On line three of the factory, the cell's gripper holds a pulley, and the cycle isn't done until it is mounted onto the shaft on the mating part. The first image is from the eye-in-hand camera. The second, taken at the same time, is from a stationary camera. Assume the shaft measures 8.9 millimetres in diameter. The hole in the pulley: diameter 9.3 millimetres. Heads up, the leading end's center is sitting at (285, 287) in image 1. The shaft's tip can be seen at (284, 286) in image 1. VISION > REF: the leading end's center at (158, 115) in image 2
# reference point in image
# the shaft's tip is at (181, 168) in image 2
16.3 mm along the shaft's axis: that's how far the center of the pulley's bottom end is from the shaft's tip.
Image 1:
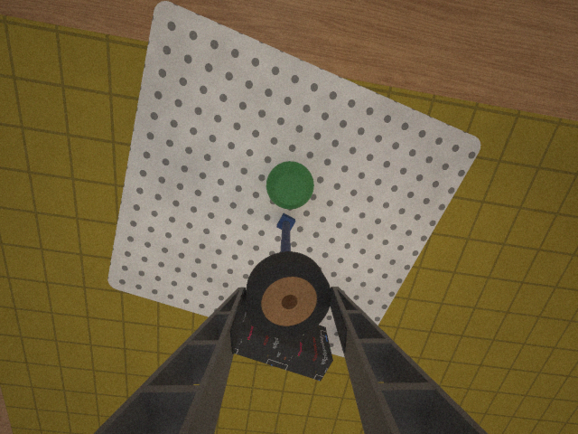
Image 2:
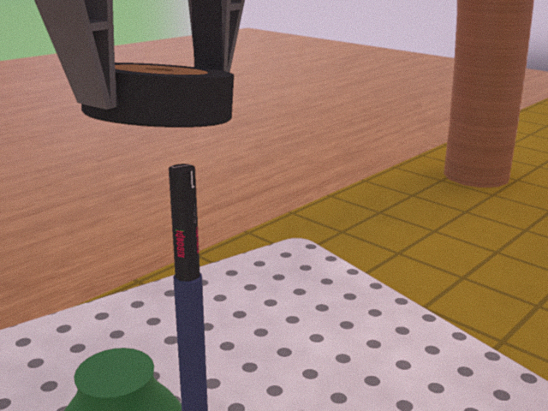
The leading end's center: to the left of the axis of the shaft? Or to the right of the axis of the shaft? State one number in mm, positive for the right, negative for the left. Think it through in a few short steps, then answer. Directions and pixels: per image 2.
Leading end at (158, 115), shaft at (181, 168)
Gap along the axis ≈ 16.3 mm
Pushed straight on, it lands at (161, 161)
Its miss has a component of 19.9 px to the left
Scale that way ≈ 3.0 px/mm
Offset = 19.9 / 3.0 = 6.6 mm
So: -6.6

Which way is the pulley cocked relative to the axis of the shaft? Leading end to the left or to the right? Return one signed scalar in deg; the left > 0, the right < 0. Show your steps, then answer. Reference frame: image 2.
Leading end at (158, 115)
10 mm back along its center line: (159, 84)
If it were straight, that would be at (156, 85)
The difference has a component of 2.7 px to the right
At about 3.11 px/mm, that's 2.7 / 3.11 = 0.9 mm
Its rear end leans asin(0.9 / 10) = 5° that way, so its leading end points to the left
So: 5

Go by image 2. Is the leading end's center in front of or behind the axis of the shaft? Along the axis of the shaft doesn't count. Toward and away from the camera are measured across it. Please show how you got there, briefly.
Image 2: leading end at (158, 115), shaft at (181, 168)
Image 1: leading end at (285, 287), shaft at (284, 286)
Let g be the gap along the axis, d the offset away from image 2's camera, and s the offset to the right in image 2
s ≈ -6.6 mm
In image 2 it looks 17.8 mm out along the axis: 0.94 g + 0.34 d + 0.01 s = 17.8
In image 1 it looks 0.5 mm out along the axis: 0.55 g - 0.59 d + 0.59 s = 0.5
Solving: g = 16.2 mm, d = 7.7 mm
So: behind

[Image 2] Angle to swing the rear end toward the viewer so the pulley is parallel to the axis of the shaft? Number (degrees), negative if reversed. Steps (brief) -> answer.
Leading end at (158, 115)
10 mm back along its center line: (159, 84)
If it were straight, that would be at (156, 85)
The difference has a component of 0.8 px away from the viewer
At about 0.68 px/mm, that's 0.8 / 0.68 = 1.2 mm
Its rear end leans asin(1.2 / 10) = 7° that way, so its leading end points toward the viewer
So: 7

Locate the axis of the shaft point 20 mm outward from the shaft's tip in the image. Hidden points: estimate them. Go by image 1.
(284, 304)

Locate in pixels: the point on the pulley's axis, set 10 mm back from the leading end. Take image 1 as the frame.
(288, 296)

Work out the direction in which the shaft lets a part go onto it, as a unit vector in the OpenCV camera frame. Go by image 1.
[-0.01, -0.27, 0.96]

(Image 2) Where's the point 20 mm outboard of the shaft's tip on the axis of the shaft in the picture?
(178, 109)

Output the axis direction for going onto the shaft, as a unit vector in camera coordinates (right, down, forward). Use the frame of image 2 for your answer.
[-0.01, 0.92, 0.40]

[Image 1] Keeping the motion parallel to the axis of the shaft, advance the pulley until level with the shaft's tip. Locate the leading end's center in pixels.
(286, 273)
